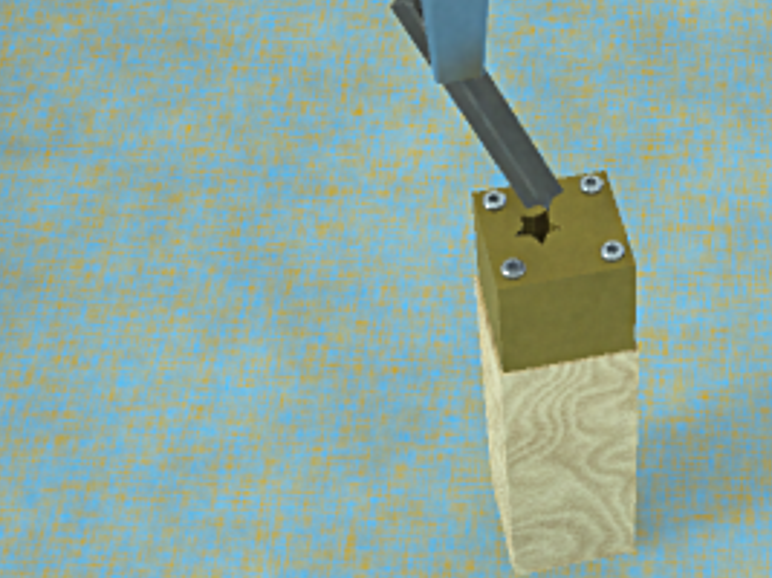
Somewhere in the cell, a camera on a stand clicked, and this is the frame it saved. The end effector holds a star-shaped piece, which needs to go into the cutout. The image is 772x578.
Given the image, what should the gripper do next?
Tilt the star-shaped piece's upper end 21.9° to the right and 2.3° further from the camera, pivoting on its lower end. Move the star-shaped piece 2 mm to the left. Then push it straight in.

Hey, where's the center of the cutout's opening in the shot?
(537, 226)

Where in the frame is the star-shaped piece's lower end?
(544, 196)

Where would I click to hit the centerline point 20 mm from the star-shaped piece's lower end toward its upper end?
(514, 151)

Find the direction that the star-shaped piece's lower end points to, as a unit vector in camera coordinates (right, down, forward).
[0.35, 0.54, 0.77]

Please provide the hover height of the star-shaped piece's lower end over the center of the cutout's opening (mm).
11 mm

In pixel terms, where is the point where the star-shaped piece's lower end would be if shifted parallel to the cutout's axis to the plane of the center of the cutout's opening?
(545, 224)

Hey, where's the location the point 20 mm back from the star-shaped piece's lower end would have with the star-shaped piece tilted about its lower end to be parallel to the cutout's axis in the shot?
(542, 144)
